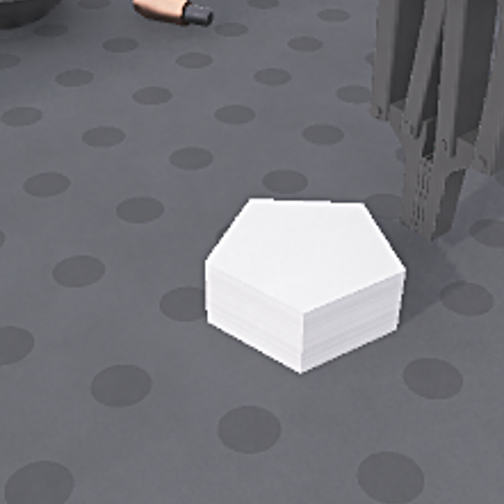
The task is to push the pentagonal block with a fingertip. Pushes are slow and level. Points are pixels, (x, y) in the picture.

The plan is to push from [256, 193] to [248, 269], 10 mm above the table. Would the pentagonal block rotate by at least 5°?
Yes

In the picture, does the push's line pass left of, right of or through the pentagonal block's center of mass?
Left of it

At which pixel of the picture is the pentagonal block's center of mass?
[303, 277]

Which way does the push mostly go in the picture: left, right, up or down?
down
